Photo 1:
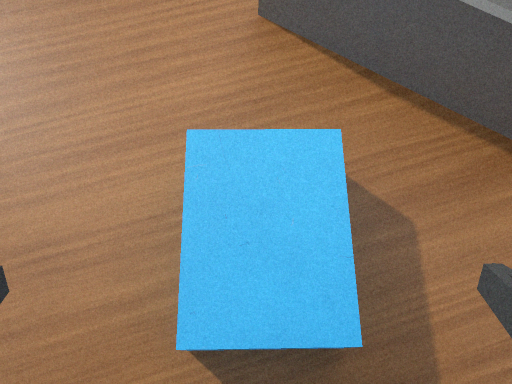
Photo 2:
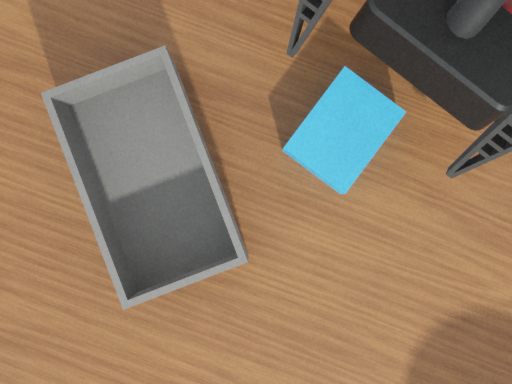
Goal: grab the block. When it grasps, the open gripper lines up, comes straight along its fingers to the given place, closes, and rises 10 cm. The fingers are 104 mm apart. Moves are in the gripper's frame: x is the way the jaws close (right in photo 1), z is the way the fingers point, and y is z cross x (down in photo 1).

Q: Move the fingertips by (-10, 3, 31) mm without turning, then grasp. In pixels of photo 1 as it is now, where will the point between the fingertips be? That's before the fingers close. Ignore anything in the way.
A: (211, 223)

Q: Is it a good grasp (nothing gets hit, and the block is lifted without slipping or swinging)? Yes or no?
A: Yes
